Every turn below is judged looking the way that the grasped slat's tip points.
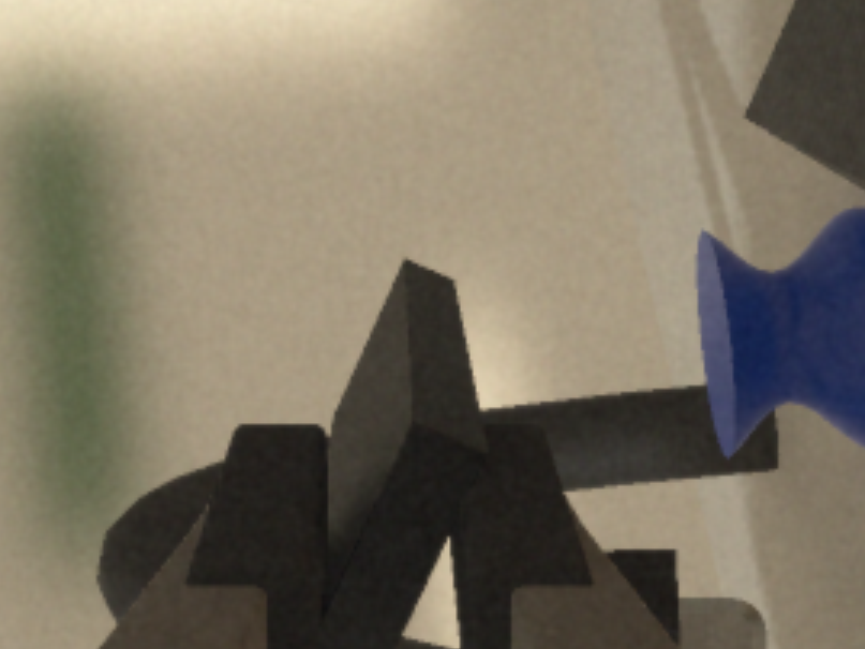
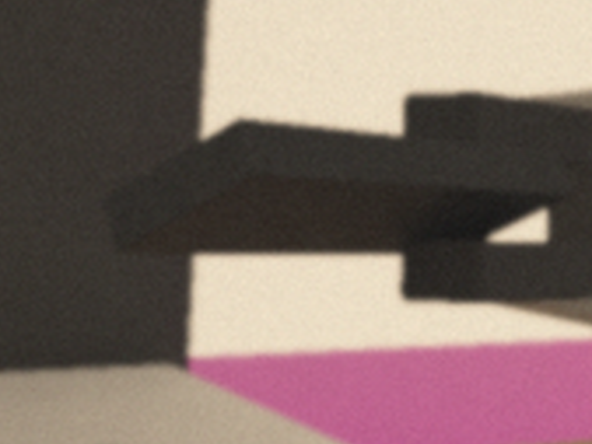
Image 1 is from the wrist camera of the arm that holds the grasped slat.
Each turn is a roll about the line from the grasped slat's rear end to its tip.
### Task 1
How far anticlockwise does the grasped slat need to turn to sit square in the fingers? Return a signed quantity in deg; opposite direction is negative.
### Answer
+24
